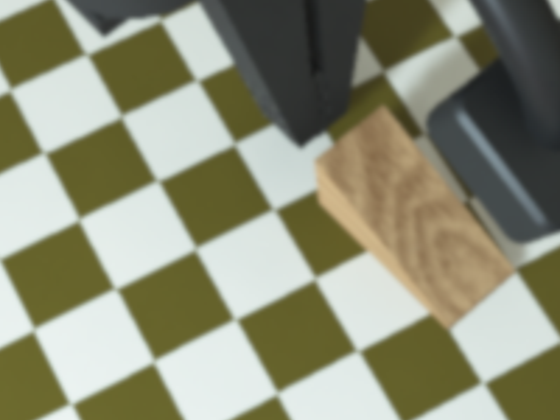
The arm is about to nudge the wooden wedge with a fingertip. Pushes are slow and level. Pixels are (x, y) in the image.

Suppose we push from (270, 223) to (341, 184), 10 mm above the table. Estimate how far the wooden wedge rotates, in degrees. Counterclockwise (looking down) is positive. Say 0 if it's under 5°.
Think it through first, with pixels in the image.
In the image, it goes mostly right.
The center of mass is at (398, 207).
The push's line passes above the center of mass.
Pushing right, above the center of mass, turns it clockwise.
Answer: -24
